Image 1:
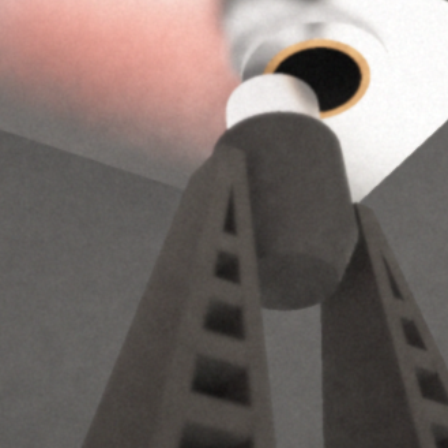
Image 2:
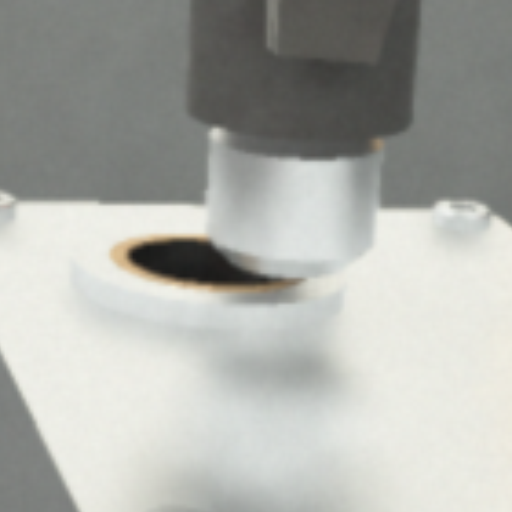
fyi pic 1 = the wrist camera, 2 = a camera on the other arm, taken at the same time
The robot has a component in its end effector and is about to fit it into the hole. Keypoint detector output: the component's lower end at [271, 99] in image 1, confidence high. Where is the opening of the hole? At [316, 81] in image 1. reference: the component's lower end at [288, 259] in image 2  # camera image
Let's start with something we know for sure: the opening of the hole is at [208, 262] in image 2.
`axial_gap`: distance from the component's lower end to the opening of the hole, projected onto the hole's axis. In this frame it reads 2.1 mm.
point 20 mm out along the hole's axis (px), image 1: [329, 169]
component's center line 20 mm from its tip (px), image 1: [279, 187]
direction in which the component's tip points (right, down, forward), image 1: [-0.02, -0.64, 0.77]
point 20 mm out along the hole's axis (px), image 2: [227, 57]
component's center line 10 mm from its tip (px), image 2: [294, 156]
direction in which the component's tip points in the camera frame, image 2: [-0.04, 0.98, 0.21]
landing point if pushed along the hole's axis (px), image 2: [286, 281]
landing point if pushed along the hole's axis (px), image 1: [270, 91]
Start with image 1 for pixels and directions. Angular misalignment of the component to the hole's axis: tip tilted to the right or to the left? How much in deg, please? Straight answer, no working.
1 deg left
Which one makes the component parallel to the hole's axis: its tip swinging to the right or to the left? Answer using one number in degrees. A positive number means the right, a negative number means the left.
1
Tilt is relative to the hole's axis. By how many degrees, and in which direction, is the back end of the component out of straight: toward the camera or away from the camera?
2°, toward the camera
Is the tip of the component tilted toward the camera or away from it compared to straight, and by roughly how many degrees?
Away from the camera, 2°
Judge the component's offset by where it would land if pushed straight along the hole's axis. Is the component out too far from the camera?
Yes
